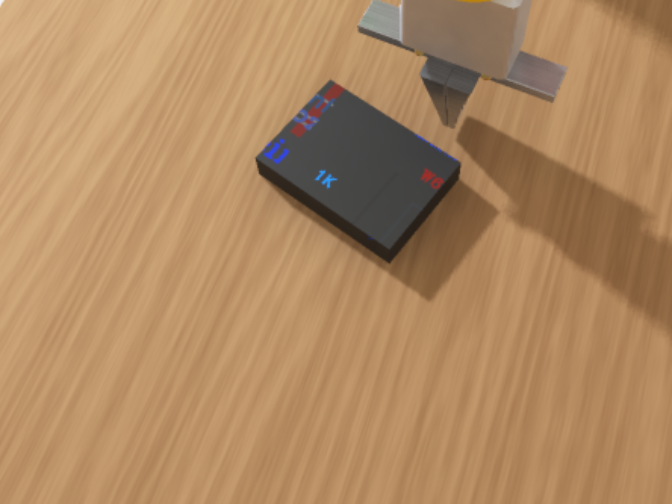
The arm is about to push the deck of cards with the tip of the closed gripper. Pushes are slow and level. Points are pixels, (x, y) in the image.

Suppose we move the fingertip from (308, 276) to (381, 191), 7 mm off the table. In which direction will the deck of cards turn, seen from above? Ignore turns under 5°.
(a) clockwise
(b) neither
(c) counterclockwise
c
